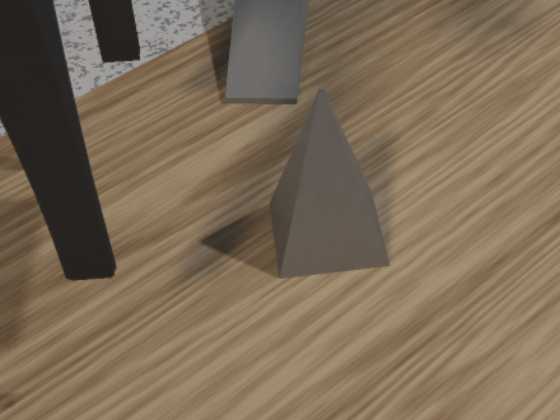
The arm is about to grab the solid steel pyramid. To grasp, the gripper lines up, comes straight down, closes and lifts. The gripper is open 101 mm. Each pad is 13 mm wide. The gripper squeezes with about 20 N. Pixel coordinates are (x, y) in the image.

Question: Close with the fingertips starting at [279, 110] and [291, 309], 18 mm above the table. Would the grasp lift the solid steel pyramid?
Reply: Yes
